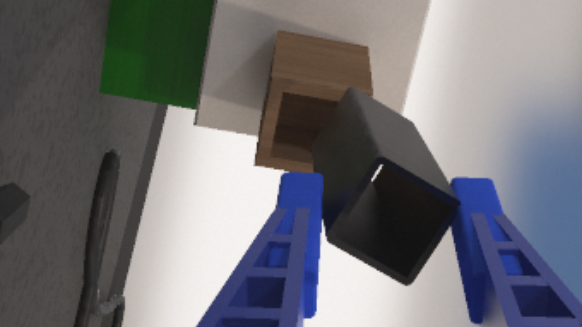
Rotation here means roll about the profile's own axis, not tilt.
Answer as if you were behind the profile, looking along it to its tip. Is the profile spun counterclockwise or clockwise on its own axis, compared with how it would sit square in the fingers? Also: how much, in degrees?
31° clockwise

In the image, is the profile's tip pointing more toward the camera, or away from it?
away
